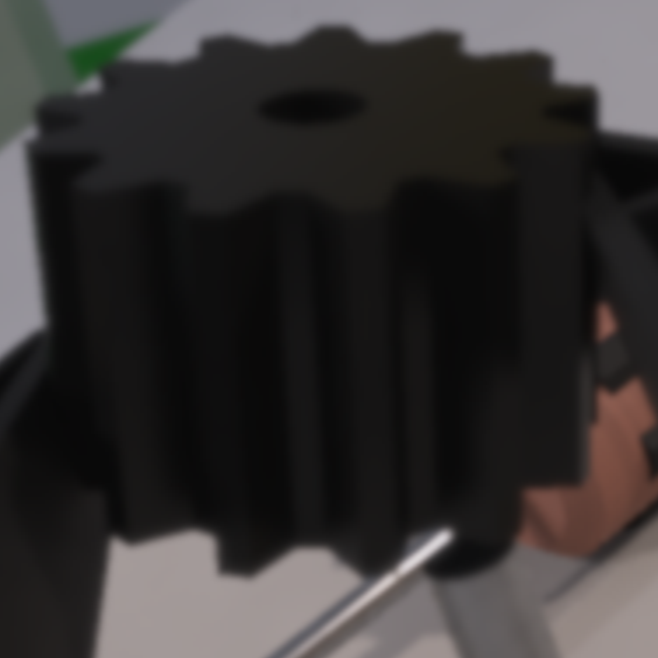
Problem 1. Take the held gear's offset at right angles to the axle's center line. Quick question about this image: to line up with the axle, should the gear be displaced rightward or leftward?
It should be displaced rightward.

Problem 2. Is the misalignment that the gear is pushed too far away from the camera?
Yes

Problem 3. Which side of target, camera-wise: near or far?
Far.

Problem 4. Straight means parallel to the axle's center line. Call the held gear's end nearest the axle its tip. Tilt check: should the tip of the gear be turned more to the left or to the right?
right

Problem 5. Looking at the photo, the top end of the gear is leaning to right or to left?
right

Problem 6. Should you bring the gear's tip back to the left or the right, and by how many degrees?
The right, 17°

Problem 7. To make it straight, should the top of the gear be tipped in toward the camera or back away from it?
It should be tipped 7 degrees back away from the camera.

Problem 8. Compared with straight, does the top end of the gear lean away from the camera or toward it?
toward

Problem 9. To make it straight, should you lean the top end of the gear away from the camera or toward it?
away
